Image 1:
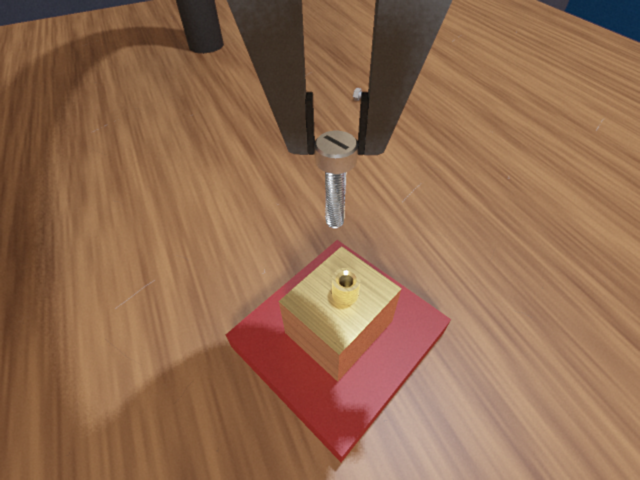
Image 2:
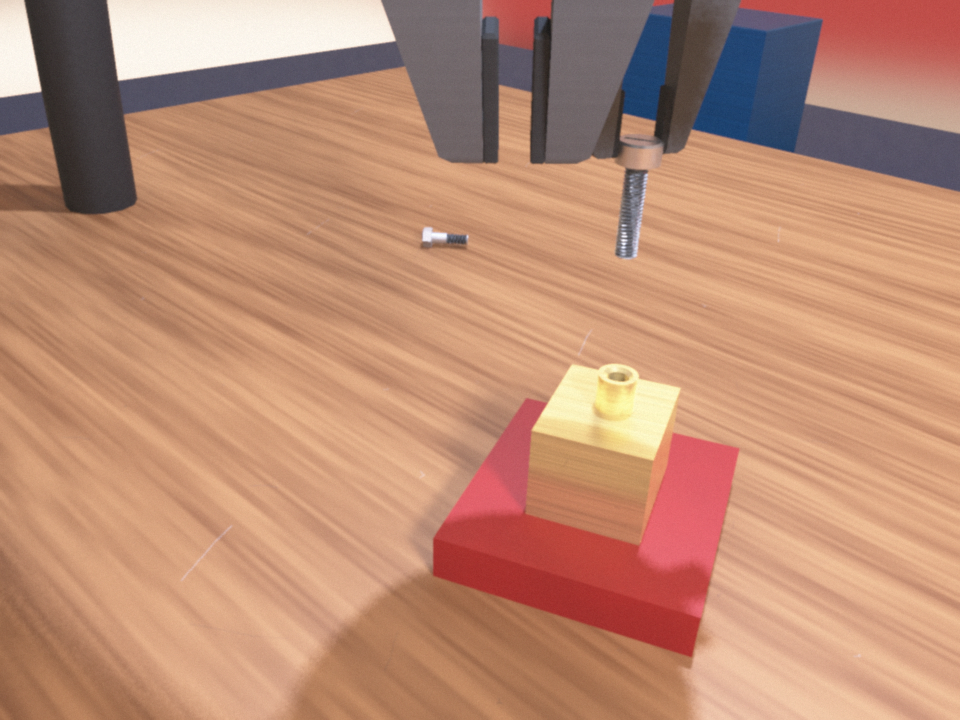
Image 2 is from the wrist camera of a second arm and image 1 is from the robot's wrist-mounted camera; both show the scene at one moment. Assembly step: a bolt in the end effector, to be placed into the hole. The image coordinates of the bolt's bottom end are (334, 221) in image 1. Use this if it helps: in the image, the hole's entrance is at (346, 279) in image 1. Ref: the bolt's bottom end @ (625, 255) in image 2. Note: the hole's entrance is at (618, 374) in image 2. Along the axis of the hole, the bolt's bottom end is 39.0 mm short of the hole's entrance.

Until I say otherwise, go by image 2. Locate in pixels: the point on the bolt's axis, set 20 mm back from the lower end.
(635, 180)
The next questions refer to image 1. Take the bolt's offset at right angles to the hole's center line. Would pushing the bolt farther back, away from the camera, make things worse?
No
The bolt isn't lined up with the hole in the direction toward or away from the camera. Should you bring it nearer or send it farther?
Farther
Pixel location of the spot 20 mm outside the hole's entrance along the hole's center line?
(348, 248)
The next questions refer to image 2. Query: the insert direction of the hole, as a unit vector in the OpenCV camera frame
[-0.03, 0.87, 0.50]
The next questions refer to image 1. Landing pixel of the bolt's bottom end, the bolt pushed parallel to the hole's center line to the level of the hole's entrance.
(333, 287)
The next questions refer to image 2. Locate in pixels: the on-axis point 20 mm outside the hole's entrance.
(626, 311)
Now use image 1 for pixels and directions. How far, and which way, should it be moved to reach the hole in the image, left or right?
4.9 mm right
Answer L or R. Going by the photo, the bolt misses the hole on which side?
L
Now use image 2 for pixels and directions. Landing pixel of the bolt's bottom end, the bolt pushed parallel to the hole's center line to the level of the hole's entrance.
(609, 383)
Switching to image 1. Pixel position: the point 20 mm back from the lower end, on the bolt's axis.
(335, 173)
